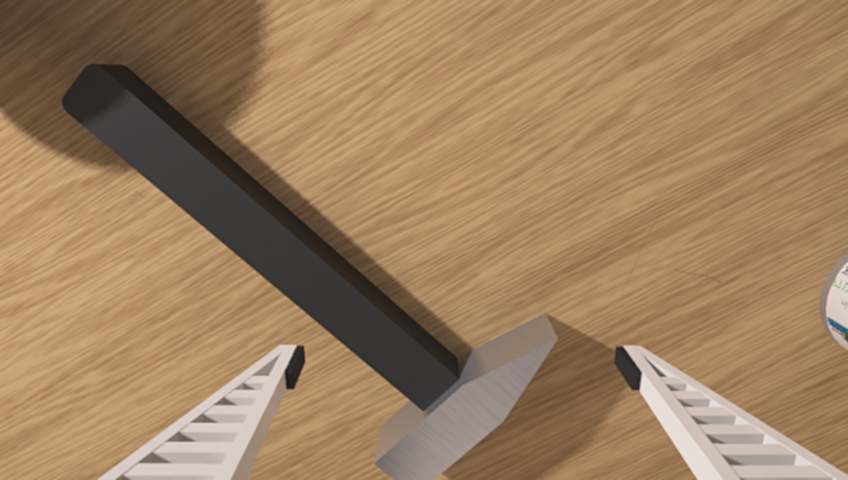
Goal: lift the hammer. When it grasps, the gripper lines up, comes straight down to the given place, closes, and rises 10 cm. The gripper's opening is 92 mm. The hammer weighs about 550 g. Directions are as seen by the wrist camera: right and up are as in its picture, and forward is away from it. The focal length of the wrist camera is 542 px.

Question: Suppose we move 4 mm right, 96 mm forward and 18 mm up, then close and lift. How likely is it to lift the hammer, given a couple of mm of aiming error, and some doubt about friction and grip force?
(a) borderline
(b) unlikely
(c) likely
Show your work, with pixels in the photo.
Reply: Open fingertips: (357, 273) and (550, 273)
Their height above the table: 4 mm
Way in: a finger hits the hammer at (348, 282).
Answer: b

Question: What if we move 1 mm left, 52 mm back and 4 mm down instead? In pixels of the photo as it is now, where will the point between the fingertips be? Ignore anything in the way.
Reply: (472, 428)

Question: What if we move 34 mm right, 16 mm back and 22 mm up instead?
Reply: (588, 284)
